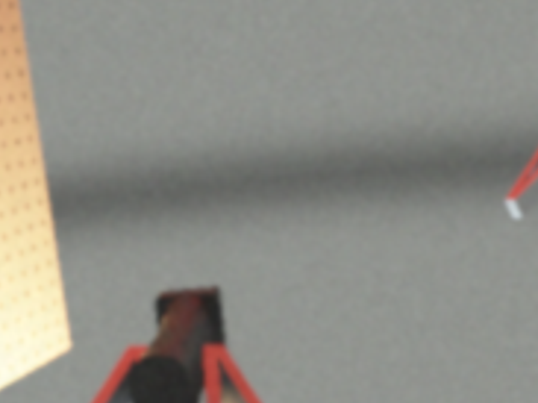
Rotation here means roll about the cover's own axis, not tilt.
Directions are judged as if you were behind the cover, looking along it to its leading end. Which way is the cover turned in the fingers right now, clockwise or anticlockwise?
Anticlockwise
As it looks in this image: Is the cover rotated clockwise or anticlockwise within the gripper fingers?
Anticlockwise
